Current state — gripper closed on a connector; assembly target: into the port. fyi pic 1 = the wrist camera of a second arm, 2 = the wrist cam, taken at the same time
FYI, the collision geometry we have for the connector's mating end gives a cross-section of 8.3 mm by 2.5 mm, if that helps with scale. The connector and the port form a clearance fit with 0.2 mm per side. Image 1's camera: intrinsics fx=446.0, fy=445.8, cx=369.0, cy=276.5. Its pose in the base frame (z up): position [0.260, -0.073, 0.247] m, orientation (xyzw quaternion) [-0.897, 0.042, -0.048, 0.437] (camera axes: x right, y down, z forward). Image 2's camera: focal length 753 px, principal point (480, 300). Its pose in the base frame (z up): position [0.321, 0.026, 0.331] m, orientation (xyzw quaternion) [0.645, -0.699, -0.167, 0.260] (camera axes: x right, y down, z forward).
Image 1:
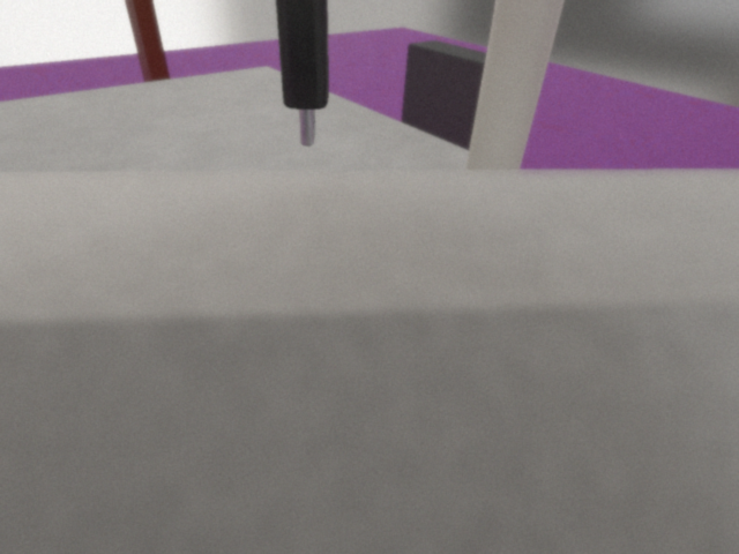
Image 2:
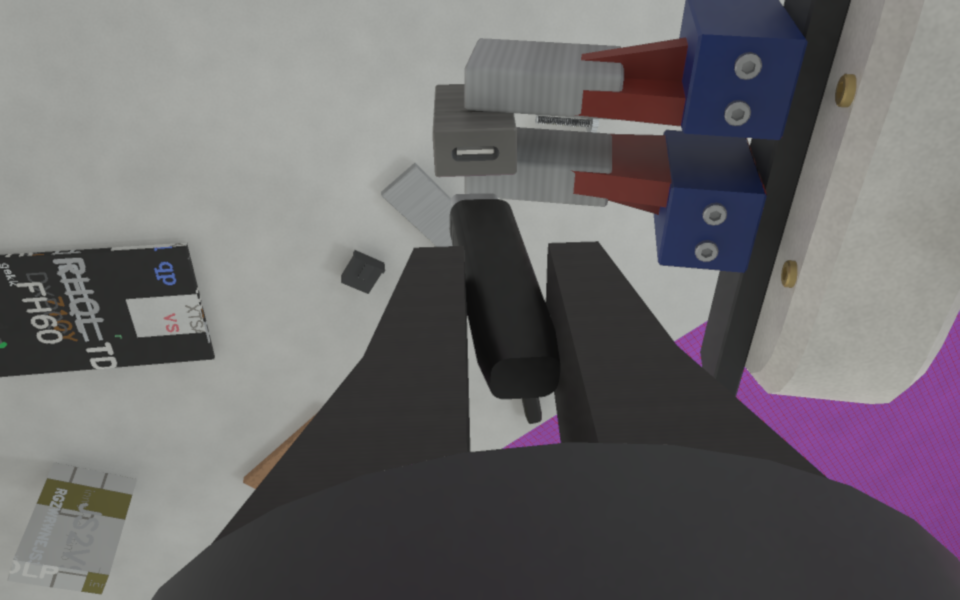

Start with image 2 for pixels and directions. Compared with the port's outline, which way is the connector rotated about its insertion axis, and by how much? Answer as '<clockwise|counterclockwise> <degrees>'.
clockwise 5

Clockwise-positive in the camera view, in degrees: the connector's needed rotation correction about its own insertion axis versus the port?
-5°

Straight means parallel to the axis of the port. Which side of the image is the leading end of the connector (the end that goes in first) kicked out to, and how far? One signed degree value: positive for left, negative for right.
6°

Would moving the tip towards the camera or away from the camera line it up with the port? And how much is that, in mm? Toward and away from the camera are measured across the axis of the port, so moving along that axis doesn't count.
Towards, 5 mm

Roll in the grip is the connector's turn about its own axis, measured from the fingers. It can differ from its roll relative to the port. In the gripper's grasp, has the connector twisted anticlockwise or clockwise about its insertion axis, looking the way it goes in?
Clockwise

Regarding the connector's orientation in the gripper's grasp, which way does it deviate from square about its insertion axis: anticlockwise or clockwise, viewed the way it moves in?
Clockwise

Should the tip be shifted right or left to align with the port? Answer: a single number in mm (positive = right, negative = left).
1
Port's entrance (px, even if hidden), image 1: (333, 182)
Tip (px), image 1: (308, 139)
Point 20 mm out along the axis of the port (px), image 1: (331, 74)
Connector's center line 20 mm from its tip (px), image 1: (303, 20)
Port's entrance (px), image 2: (475, 153)
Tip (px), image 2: (474, 199)
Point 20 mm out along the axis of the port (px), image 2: (478, 207)
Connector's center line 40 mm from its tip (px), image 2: (514, 341)
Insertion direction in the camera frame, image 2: [-0.03, -0.58, 0.81]
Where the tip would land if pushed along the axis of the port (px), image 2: (473, 177)
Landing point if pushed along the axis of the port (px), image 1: (310, 181)

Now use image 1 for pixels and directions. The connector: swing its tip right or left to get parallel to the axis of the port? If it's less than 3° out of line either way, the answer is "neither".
neither
